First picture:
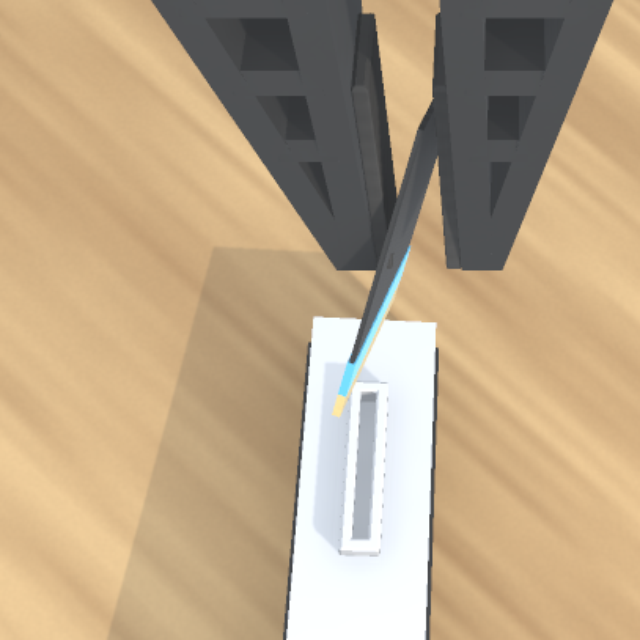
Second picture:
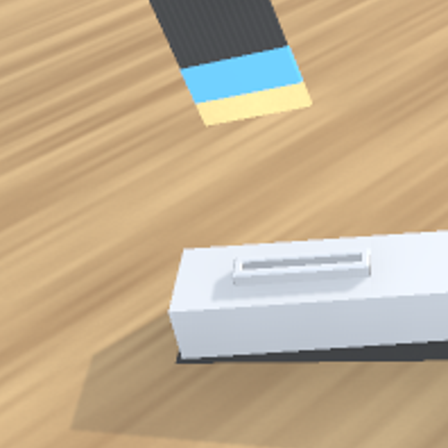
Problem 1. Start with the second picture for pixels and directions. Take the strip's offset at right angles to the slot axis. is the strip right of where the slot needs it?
no
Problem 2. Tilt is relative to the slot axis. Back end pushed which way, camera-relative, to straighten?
Toward the camera.
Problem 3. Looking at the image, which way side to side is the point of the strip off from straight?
Right
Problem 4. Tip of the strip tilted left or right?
Right
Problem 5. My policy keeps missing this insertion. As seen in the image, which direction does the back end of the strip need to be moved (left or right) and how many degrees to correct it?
Right, 11.8 degrees
